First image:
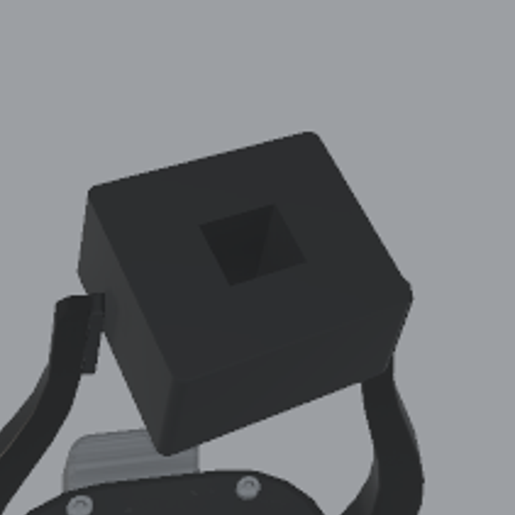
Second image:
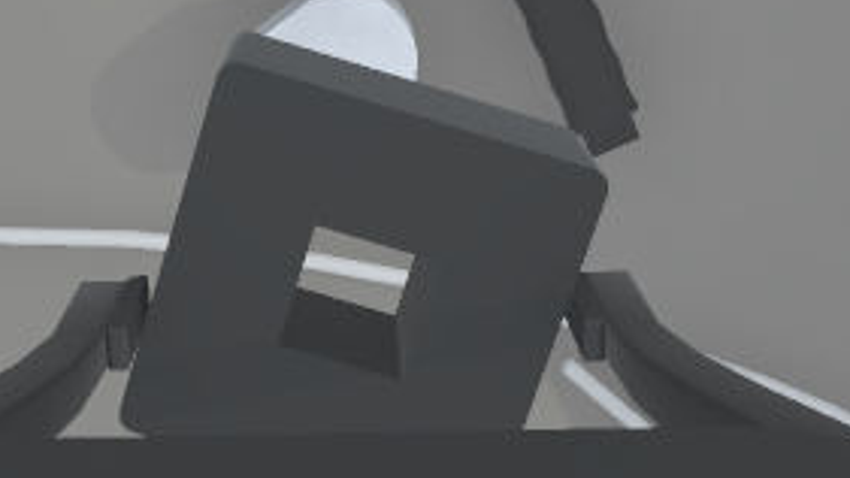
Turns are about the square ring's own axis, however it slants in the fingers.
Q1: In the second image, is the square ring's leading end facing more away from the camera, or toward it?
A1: away
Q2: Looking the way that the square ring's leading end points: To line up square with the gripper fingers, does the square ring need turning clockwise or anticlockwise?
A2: anticlockwise
